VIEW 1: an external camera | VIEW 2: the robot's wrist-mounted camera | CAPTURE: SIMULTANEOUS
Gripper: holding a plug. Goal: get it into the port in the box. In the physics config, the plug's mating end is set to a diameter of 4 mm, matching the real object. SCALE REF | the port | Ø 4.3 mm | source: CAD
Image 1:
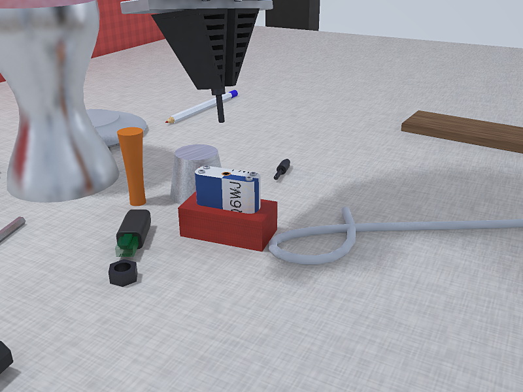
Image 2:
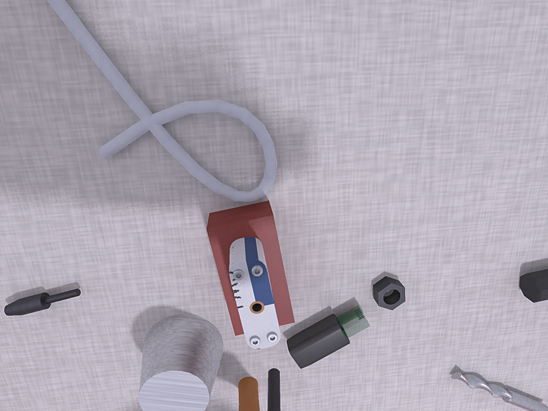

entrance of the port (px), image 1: x=226, y=173
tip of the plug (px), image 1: x=221, y=122
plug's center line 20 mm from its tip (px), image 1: x=218, y=91
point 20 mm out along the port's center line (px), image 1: x=225, y=146
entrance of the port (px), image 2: x=257, y=307
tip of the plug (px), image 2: x=273, y=370
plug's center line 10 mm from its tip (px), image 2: x=273, y=398
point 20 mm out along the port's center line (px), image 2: x=260, y=338
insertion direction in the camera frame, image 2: [-0.11, -0.32, 0.94]
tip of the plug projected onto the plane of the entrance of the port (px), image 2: x=264, y=306
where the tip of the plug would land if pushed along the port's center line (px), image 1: x=223, y=175
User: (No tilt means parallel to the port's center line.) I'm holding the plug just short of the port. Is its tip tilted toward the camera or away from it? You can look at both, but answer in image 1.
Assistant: Toward the camera.
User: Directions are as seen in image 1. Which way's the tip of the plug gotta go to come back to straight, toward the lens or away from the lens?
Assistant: Away
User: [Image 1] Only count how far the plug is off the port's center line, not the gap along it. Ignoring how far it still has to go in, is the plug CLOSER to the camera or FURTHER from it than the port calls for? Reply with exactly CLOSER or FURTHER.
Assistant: CLOSER
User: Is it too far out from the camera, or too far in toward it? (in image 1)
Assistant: Too far in toward the camera, 3 mm.
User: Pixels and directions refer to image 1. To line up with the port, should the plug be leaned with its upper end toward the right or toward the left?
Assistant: Its upper end should be leaned toward the right.
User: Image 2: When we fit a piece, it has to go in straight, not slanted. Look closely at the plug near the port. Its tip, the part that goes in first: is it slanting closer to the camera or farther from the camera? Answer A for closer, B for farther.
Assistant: A
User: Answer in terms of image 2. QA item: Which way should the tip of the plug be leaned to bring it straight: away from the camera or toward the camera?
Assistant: The tip should be leaned 8.8° away from the camera.
